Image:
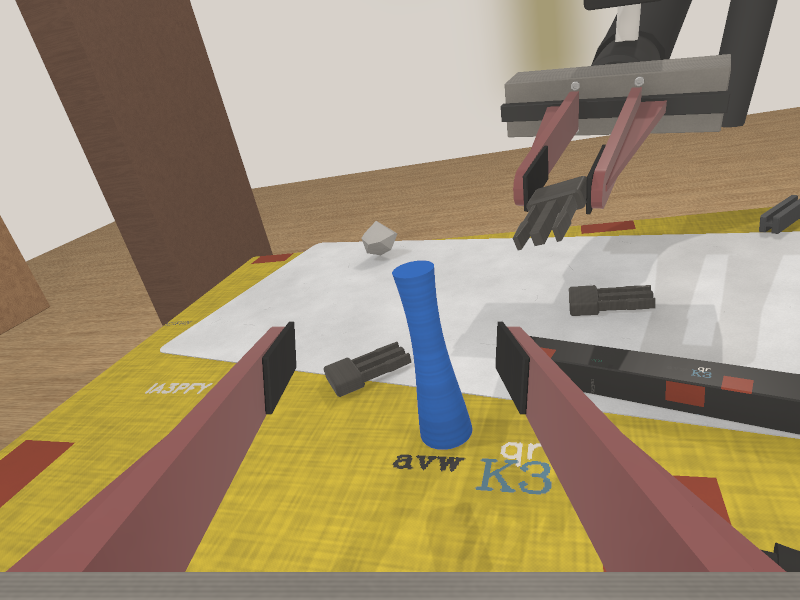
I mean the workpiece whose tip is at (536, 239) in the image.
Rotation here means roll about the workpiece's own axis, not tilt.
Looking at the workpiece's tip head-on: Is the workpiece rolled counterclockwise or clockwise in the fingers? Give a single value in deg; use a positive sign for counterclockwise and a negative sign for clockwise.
18

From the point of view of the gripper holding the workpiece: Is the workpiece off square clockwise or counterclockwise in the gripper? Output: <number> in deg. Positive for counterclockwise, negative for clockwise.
-18
